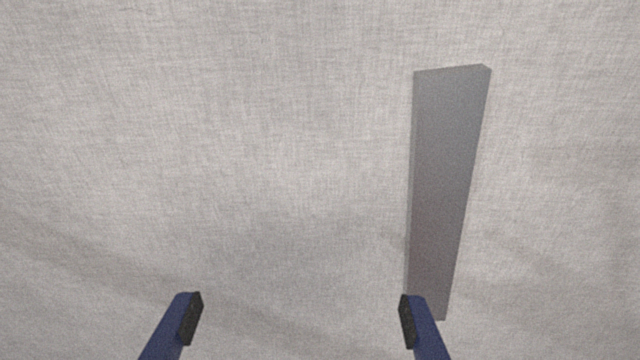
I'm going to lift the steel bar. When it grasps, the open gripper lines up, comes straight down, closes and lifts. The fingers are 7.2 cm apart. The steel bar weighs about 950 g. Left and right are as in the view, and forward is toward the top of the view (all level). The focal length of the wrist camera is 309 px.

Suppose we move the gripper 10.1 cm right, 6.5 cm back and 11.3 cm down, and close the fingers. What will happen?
It's held firmly, and lifts cleanly.

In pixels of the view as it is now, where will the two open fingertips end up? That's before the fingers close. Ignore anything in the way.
(395, 224) and (486, 226)

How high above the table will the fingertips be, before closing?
0.2 cm

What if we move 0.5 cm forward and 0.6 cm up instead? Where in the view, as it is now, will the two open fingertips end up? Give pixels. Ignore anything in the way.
(193, 305) and (404, 308)

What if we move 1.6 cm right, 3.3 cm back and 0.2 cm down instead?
(257, 342) and (424, 344)

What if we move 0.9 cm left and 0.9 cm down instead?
(187, 278) and (371, 280)
